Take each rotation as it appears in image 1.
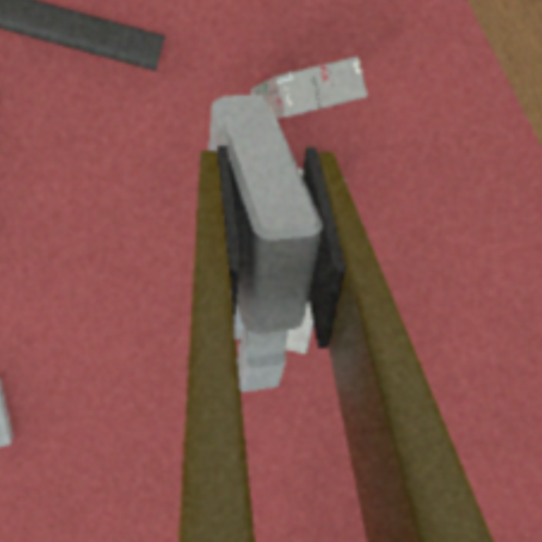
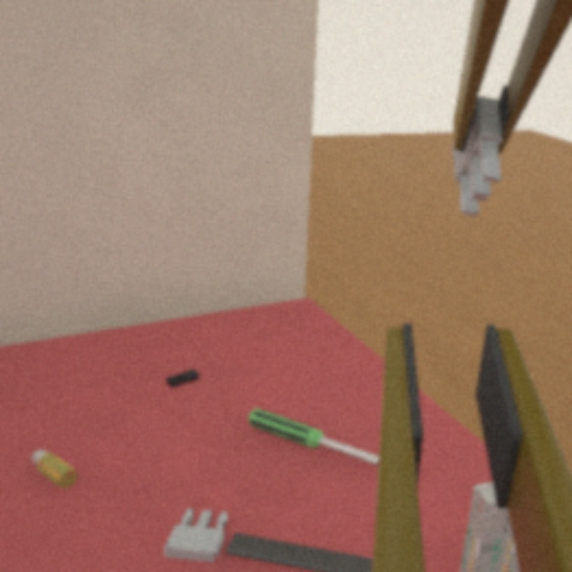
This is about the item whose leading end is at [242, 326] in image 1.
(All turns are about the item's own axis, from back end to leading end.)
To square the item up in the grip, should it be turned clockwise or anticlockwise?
clockwise
